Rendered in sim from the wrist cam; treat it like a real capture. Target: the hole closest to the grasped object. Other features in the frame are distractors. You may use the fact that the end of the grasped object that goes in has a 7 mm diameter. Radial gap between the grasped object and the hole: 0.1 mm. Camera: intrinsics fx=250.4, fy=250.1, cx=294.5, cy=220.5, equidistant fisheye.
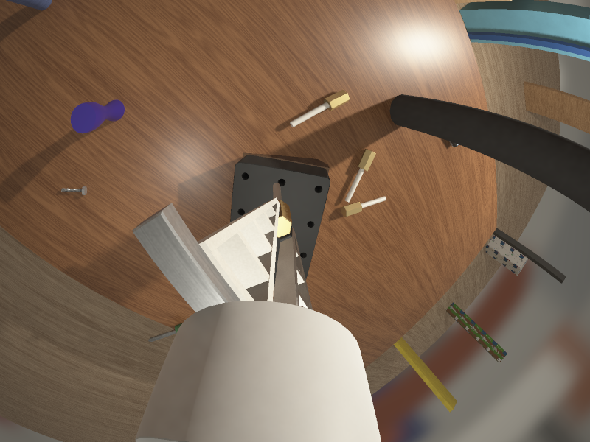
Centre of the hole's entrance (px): (281, 182)
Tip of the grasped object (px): (276, 186)
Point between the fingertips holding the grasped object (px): (280, 217)
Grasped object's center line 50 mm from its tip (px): (278, 209)
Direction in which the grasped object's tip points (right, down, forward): [-0.10, -0.47, 0.88]
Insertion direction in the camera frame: [0.04, -0.43, 0.90]
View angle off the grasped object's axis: 20°

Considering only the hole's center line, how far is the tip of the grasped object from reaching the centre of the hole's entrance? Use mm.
Unclear at this size: probably 0 to 15 mm. A closer look would settle it.
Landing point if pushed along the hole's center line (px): (277, 184)

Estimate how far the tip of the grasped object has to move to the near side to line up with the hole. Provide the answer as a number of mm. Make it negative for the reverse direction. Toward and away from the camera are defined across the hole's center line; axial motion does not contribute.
3.2

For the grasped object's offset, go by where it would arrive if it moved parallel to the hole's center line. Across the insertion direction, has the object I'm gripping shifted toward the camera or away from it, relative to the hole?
It has shifted away from the camera.

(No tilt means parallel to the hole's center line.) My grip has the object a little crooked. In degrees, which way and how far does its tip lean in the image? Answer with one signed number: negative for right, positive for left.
8°
